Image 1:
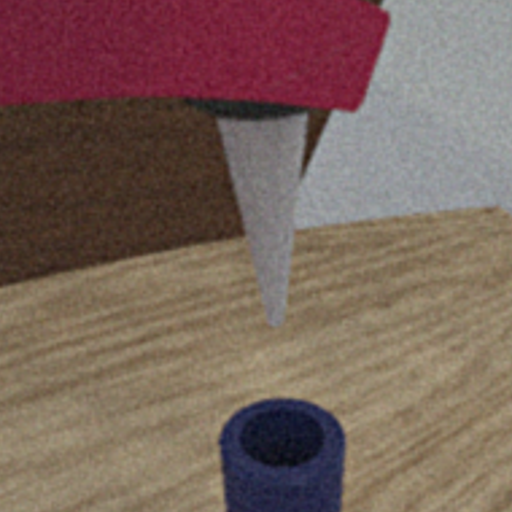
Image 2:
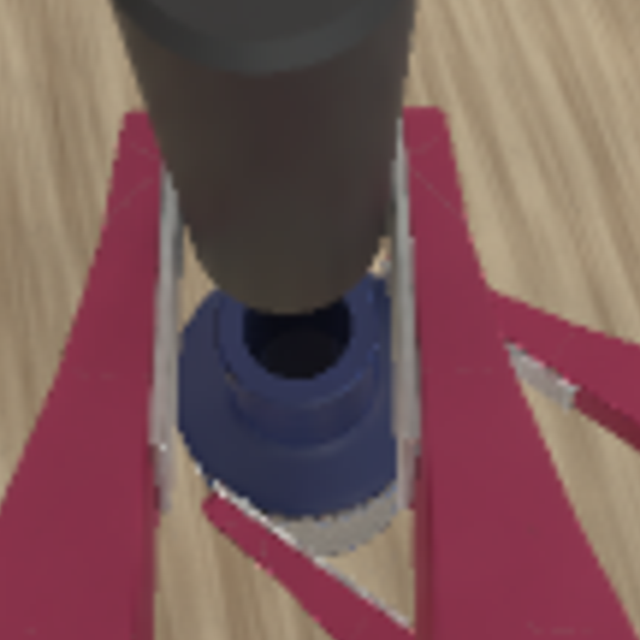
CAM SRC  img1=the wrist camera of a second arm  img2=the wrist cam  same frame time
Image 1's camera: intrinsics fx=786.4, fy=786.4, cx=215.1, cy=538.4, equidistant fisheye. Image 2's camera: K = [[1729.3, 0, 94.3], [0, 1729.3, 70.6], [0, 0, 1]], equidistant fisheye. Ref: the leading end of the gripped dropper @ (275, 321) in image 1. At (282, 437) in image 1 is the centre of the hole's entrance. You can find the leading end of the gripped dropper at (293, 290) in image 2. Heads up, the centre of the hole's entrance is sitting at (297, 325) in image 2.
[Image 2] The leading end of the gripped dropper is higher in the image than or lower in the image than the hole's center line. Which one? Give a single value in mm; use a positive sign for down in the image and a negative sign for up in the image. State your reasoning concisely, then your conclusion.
Tip at (293, 290), hole at (297, 325)
Gap along the axis ≈ 18.0 mm
Pushed straight in, it lands at (298, 333)
Its miss has a component of 7.5 px down in the image
Scale that way ≈ 10.15 px/mm
Offset = 7.5 / 10.15 = 0.7 mm
Answer: 0.7
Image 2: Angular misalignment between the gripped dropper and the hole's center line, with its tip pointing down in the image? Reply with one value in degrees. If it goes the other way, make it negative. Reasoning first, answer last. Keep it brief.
Tip at (293, 290)
50 mm back along its center line: (278, 121)
If it were straight, that would be at (268, 90)
The difference has a component of 30.5 px down in the image
At about 16.15 px/mm, that's 30.5 / 16.15 = 1.9 mm
Its tail end leans asin(1.9 / 50) = 2° that way, so its tip points up in the image
Answer: -2
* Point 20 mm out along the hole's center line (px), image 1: (280, 302)
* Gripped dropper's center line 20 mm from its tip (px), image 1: (264, 153)
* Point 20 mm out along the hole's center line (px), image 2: (291, 276)
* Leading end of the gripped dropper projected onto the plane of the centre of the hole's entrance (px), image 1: (278, 440)
